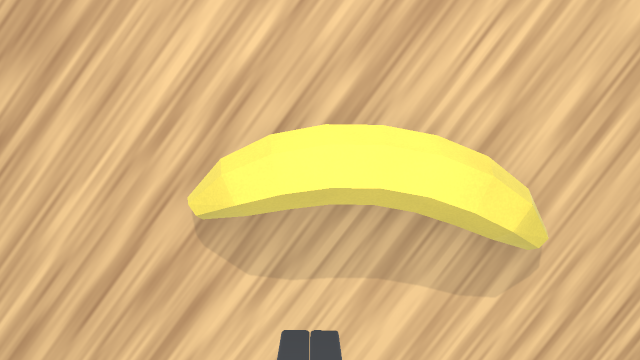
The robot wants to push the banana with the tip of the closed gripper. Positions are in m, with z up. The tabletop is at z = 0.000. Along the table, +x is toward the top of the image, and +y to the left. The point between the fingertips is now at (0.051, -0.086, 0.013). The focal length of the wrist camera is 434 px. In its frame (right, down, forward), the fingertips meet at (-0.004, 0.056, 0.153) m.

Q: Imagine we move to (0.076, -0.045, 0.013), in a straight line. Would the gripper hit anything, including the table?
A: No.

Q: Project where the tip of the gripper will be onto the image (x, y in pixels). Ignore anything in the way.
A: (192, 270)

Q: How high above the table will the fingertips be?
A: 0.013 m

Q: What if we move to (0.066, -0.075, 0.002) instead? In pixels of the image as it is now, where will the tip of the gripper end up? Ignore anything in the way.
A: (282, 287)

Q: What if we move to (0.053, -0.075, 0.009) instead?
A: (281, 330)

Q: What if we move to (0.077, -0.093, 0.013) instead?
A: (331, 266)

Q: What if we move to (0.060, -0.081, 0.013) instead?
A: (296, 313)
